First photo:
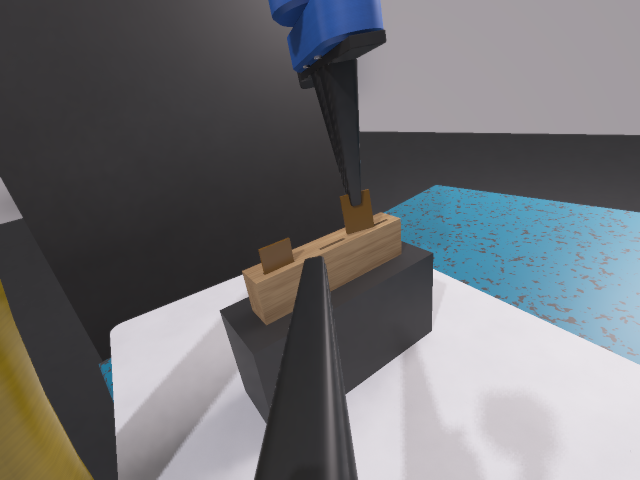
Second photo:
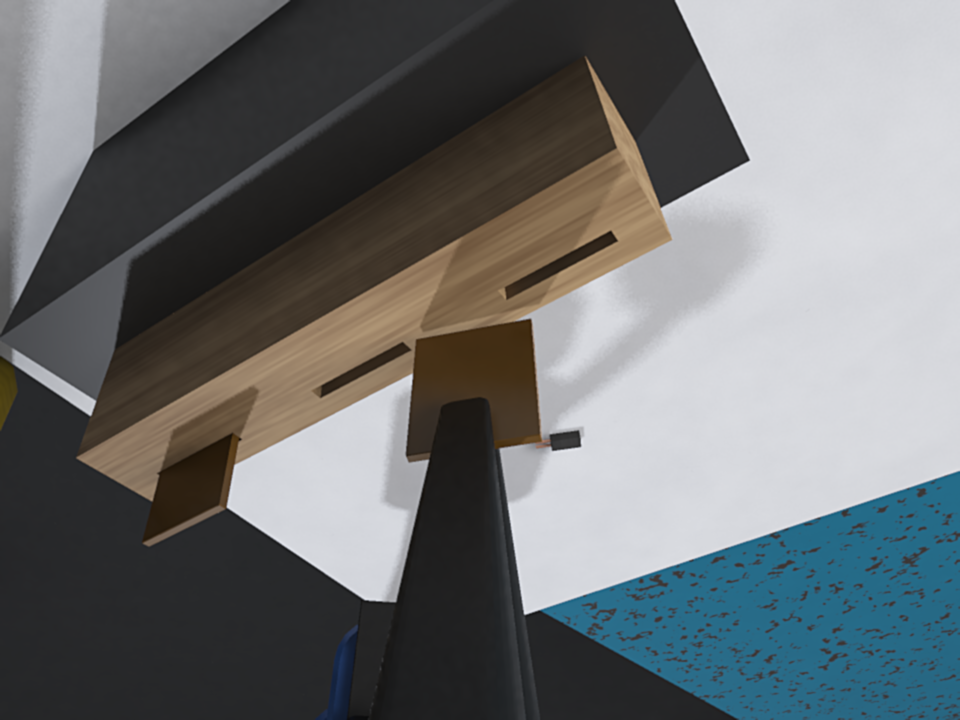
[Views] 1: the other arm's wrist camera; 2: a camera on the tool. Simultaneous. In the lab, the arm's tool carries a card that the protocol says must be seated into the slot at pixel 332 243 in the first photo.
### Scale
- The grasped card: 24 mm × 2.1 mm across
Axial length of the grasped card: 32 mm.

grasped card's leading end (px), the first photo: [360, 230]
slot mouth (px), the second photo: [360, 370]
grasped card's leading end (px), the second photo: [474, 332]
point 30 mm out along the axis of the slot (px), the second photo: [354, 485]
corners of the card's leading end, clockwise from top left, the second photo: [415, 338], [531, 317], [533, 325], [418, 346]
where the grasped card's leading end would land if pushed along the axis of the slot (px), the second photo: [473, 323]
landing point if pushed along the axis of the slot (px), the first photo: [360, 233]
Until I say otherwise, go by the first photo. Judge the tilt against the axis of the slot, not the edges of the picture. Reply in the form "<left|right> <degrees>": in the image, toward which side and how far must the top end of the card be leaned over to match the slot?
right 4
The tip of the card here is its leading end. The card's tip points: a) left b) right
b
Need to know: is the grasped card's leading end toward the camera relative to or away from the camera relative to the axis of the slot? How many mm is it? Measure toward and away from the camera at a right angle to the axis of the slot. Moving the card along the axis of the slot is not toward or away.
away, 14.0 mm
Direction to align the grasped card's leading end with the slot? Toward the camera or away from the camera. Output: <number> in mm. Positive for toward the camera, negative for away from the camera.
14.0
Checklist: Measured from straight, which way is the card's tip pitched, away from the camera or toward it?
The tip is pitched 4° toward the camera.
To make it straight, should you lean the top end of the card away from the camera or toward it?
toward
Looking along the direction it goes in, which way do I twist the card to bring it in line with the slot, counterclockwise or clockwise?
Twist it 20° counterclockwise.
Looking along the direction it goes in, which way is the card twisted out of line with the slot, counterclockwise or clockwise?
It's twisted 20° clockwise out of line.
